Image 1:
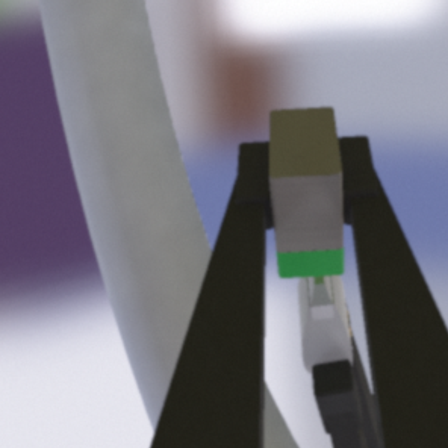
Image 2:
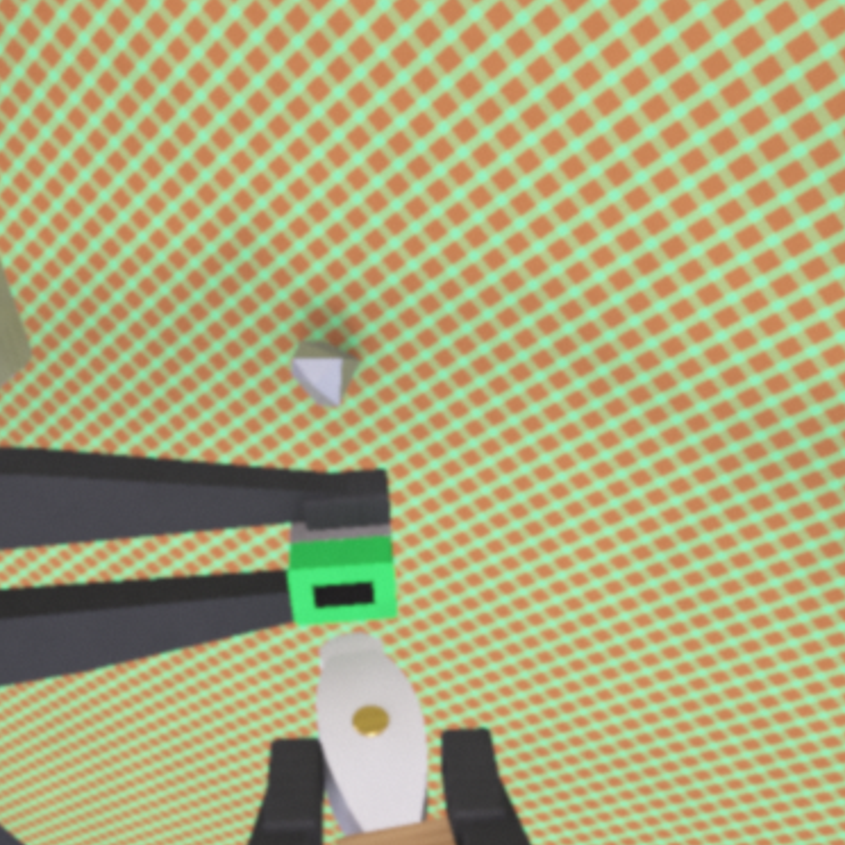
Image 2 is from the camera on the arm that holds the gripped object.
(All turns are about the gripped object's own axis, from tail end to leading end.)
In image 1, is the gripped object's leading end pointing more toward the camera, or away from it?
Toward
